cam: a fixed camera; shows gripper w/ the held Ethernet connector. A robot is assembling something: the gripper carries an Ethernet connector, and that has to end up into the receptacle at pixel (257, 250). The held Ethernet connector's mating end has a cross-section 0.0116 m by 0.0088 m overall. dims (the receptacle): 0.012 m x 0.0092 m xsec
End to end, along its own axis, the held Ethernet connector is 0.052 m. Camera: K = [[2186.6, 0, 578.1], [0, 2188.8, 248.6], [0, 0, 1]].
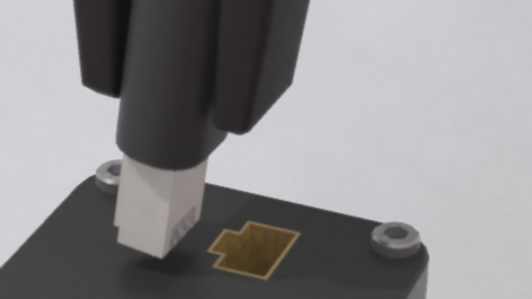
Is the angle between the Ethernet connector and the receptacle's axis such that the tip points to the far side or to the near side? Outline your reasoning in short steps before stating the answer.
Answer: Tip at [158, 231]
30 mm back along its center line: [185, 41]
If it were straight, that would be at [157, 35]
The difference has a component of 3.4 px to the near side
At about 3.58 px/mm, that's 3.4 / 3.58 = 0.9 mm
Its top leans asin(0.9 / 30) = 2° that way, so its tip points to the far side
Answer: Far side
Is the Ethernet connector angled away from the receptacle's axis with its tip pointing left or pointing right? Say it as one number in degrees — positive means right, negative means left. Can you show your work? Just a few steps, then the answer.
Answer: Tip at [158, 231]
30 mm back along its center line: [185, 41]
If it were straight, that would be at [157, 35]
The difference has a component of 27.9 px right
At about 7.86 px/mm, that's 27.9 / 7.86 = 3.5 mm
Its top leans asin(3.5 / 30) = 7° that way, so its tip points left
Answer: -7
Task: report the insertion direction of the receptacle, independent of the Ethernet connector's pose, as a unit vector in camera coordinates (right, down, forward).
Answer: [-0.10, 0.84, 0.53]
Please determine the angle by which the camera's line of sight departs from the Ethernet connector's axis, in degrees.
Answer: 56°
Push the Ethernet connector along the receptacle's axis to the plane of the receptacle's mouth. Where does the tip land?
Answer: [158, 251]
